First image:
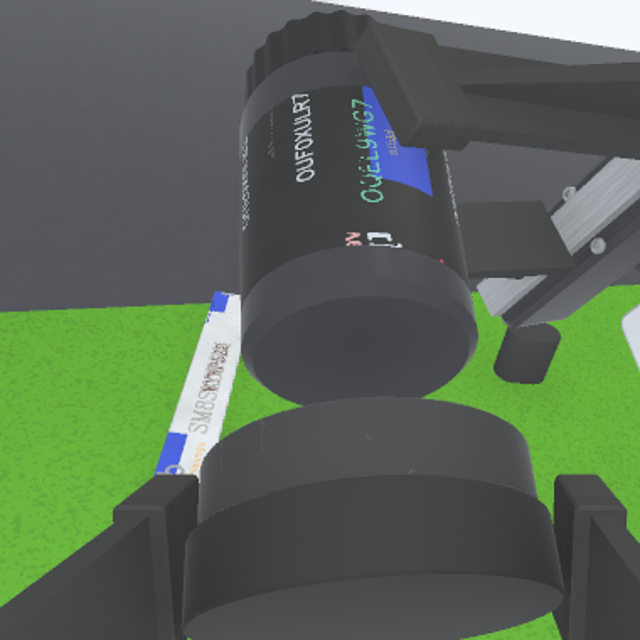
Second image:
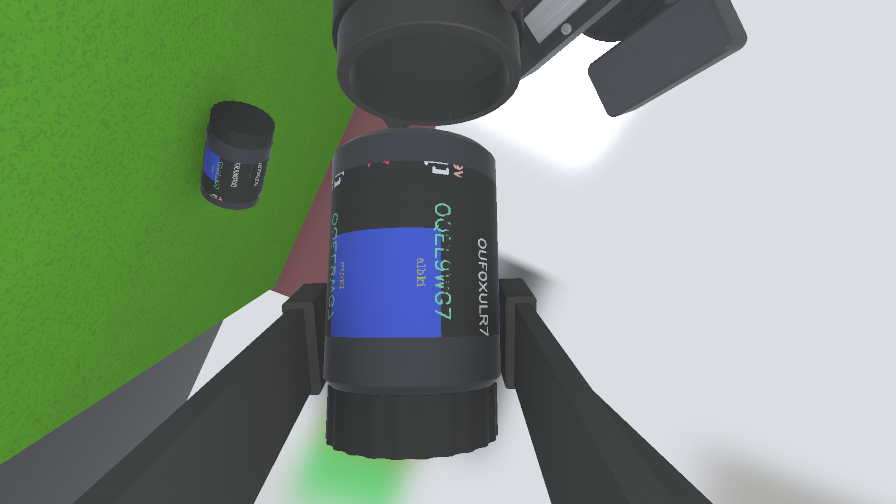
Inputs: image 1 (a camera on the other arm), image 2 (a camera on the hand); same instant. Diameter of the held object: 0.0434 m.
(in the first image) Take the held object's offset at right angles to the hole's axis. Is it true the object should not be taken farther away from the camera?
Yes
